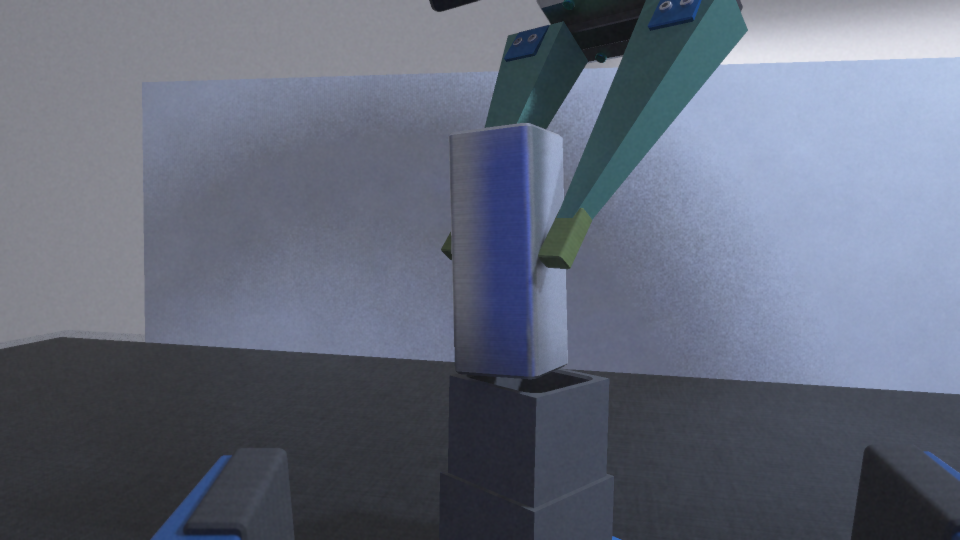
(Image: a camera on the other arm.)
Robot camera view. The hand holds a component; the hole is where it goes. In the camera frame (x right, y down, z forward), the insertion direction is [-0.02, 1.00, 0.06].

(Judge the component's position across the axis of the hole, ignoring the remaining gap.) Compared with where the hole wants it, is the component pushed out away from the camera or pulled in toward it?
Pulled in
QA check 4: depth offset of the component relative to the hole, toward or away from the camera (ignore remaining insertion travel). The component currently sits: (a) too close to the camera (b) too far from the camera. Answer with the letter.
a
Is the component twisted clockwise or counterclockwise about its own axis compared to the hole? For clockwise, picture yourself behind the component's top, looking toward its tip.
counterclockwise
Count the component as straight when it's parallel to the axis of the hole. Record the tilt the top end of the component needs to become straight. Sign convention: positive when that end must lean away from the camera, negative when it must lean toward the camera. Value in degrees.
-3°
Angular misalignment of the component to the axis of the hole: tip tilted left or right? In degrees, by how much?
right, 3°
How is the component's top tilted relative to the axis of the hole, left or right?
left
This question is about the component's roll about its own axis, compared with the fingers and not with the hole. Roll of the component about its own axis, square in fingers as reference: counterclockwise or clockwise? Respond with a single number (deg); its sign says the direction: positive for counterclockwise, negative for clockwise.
16
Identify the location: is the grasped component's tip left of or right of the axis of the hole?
left
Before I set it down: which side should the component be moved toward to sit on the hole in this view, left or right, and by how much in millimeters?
Right, 6.0 millimeters
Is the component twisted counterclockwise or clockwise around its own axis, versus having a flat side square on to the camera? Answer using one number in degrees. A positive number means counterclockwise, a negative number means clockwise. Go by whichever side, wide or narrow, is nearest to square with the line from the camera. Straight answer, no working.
-26
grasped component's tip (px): (512, 369)
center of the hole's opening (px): (529, 376)
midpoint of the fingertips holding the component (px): (500, 259)
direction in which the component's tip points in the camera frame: [0.03, 1.00, 0.01]
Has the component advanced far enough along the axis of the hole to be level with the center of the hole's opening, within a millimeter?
no
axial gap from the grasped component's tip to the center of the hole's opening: 0.0041 m
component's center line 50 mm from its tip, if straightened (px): (515, 225)
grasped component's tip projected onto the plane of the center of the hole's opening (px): (512, 381)
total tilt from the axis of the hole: 4°
